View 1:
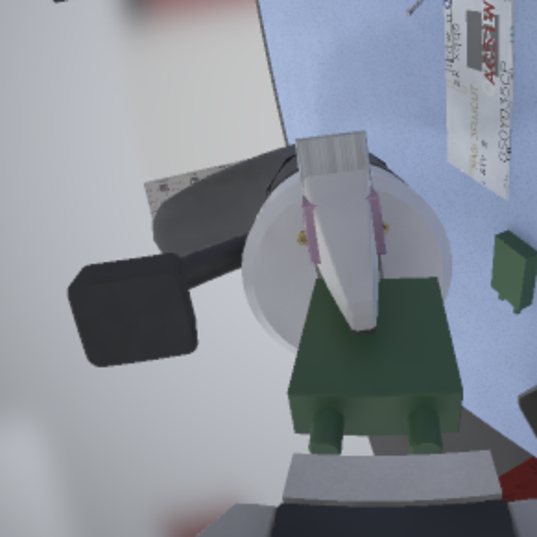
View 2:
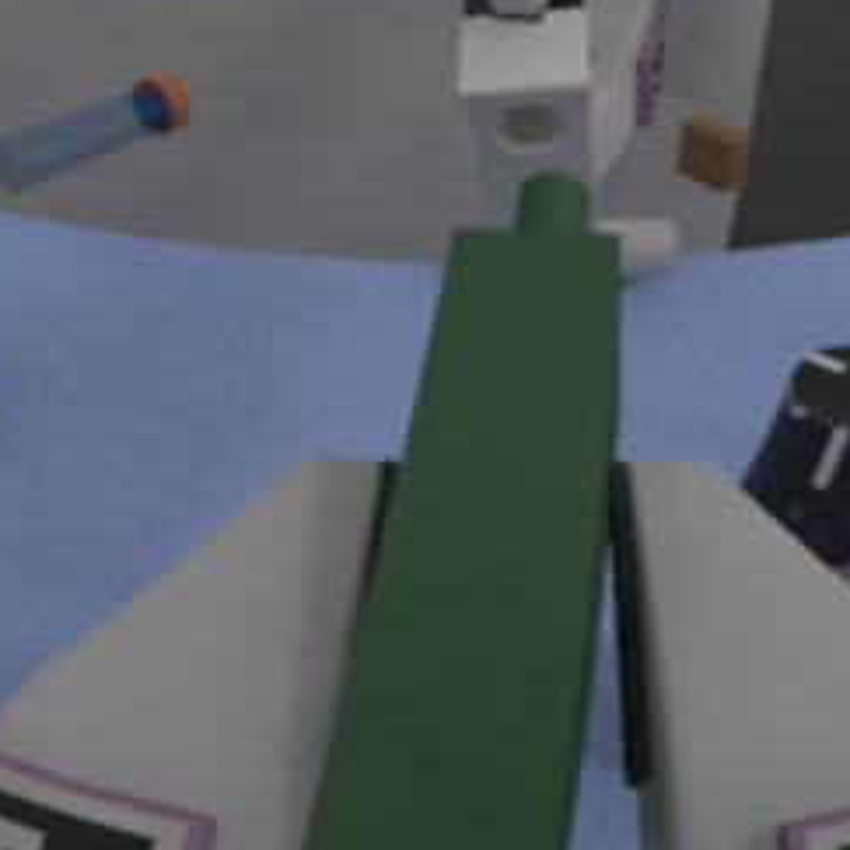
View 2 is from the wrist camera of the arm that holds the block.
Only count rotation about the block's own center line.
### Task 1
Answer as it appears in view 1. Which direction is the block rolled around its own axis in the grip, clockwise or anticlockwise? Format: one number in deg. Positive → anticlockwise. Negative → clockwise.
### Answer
-6

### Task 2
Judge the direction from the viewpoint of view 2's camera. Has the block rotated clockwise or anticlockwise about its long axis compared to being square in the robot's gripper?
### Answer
anticlockwise

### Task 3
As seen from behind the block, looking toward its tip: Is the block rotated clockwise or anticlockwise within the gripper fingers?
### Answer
anticlockwise

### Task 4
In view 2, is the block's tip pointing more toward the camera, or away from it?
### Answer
away

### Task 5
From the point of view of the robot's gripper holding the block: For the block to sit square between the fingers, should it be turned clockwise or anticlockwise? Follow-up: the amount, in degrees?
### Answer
clockwise, 6 deg
